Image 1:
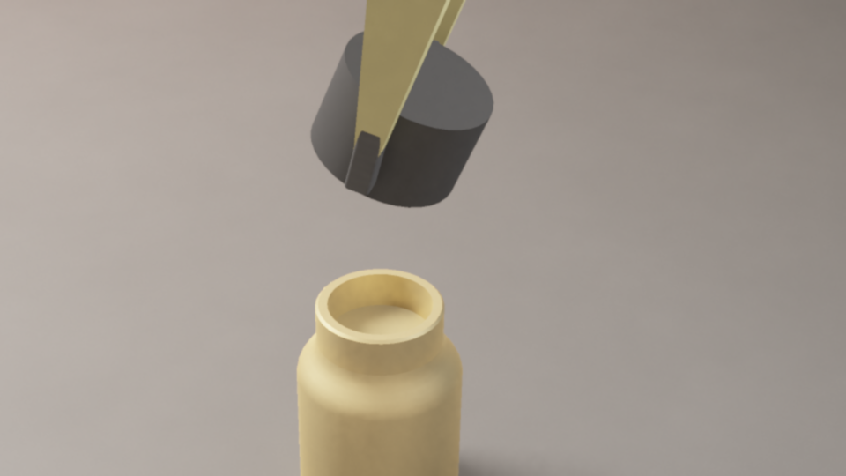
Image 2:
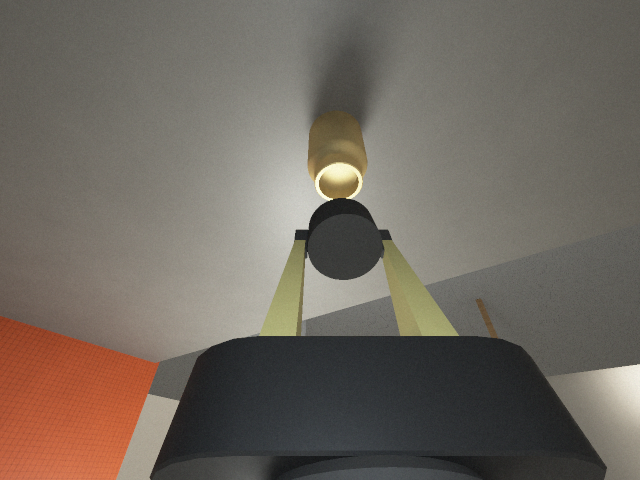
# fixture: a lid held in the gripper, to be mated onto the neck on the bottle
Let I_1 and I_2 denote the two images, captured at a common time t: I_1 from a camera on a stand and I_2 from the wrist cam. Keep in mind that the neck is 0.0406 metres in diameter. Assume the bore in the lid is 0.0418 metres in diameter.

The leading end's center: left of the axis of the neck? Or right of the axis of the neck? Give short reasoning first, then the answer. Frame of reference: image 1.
Leading end at [383, 155], neck at [380, 303]
Gap along the axis ≈ 52.5 mm
Pushed straight on, it lands at [382, 302]
Its miss has a component of 2.5 px right
Scale that way ≈ 3.18 px/mm
Offset = 2.5 / 3.18 = 0.8 mm
So: Right

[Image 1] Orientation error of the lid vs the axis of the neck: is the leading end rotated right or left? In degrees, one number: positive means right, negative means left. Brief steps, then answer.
Leading end at [383, 155]
20 mm back along its center line: [407, 103]
If it were straight, that would be at [383, 95]
The difference has a component of 24.5 px right
At about 3.48 px/mm, that's 24.5 / 3.48 = 7.0 mm
Its rear end leans asin(7.0 / 20) = 20° that way, so its leading end points left
So: -20

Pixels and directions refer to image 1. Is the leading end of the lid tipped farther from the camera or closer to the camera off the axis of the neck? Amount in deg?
7 deg farther

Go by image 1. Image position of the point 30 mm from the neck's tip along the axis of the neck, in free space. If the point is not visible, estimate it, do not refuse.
[380, 222]

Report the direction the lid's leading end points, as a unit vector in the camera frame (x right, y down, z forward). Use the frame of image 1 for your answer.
[-0.37, 0.72, 0.59]

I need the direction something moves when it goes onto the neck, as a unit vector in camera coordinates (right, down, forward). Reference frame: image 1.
[-0.02, 0.85, 0.53]

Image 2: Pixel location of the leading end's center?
[340, 228]

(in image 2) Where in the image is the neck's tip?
[338, 183]

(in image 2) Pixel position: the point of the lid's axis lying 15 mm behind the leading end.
[342, 238]

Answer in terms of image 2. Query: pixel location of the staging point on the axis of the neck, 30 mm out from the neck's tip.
[340, 208]

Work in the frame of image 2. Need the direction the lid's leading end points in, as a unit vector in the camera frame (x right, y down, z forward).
[-0.02, -0.45, 0.89]

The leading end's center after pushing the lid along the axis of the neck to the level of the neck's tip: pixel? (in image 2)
[337, 183]

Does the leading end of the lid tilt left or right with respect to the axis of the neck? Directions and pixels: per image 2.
Left

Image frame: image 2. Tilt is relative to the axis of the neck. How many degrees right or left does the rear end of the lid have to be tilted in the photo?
3° left.
